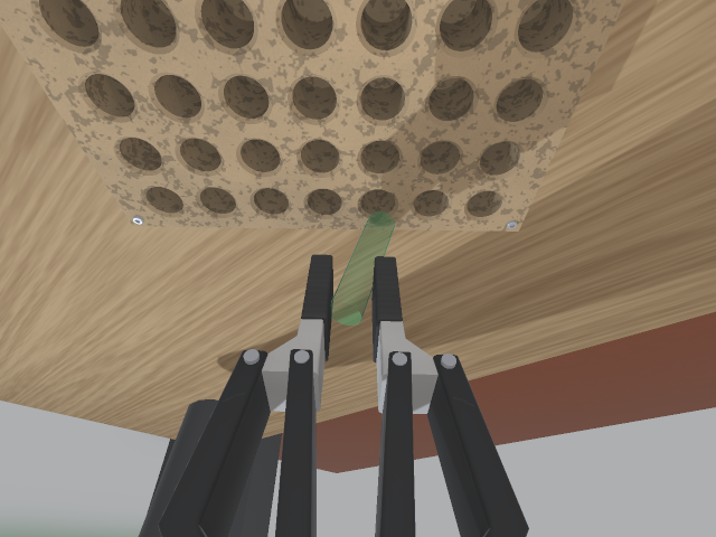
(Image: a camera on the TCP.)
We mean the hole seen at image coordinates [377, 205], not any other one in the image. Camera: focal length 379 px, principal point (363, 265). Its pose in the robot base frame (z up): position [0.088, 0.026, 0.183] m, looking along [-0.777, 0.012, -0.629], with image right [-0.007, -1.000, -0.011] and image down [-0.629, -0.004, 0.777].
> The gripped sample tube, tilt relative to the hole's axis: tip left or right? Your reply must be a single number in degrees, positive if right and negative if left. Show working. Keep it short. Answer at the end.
Tip at (382, 221)
50 mm back along its center line: (354, 291)
If it were straight, that would be at (384, 302)
The difference has a component of 29.5 px left
At about 2.32 px/mm, that's 29.5 / 2.32 = 12.7 mm
Its tail end leans asin(12.7 / 50) = 15° that way, so its tip points right
Answer: 15
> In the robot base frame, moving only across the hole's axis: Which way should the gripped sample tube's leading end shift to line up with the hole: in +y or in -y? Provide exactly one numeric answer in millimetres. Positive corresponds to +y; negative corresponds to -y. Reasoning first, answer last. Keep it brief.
Move right ≈ -1.9 mm, along [0.04, -1.00, 0.00]
Move away from the camera ≈ -9.6 mm, along [-1.00, -0.04, 0.00]
y: -1.9 × -1.0 + -9.6 × -0.04 = 2.3 mm
Answer: 2.3
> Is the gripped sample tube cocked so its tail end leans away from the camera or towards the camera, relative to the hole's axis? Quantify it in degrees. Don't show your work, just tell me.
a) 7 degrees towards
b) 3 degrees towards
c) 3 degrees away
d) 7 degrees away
a
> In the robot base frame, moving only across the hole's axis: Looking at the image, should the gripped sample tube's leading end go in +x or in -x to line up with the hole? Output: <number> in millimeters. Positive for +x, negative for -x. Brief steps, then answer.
Move right ≈ -1.9 mm, along [0.04, -1.00, 0.00]
Move away from the camera ≈ -9.6 mm, along [-1.00, -0.04, 0.00]
x: -1.9 × 0.04 + -9.6 × -1.0 = 9.5 mm
Answer: 9.5
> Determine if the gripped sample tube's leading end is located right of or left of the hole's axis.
right
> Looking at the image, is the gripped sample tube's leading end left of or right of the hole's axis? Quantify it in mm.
right, 1.9 mm
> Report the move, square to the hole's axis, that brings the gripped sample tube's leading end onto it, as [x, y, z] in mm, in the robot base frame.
[9.6, 2.3, 0.0]
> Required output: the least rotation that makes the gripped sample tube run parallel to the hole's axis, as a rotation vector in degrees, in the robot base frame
[15, -7, 0]
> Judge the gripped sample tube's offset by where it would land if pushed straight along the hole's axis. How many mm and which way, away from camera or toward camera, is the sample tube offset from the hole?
9.6 mm away from the camera.
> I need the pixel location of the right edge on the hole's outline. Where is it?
(395, 204)
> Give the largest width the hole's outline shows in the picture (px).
35 px
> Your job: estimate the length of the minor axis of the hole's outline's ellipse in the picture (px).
26 px
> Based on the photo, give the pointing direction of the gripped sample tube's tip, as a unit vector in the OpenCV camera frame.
[0.27, -0.67, 0.69]
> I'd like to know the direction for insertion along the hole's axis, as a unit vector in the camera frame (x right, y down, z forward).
[0.01, -0.78, 0.63]
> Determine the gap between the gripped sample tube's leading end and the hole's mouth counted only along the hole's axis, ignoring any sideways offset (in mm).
2.0 mm
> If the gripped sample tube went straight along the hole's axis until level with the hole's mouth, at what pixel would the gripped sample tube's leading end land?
(381, 219)
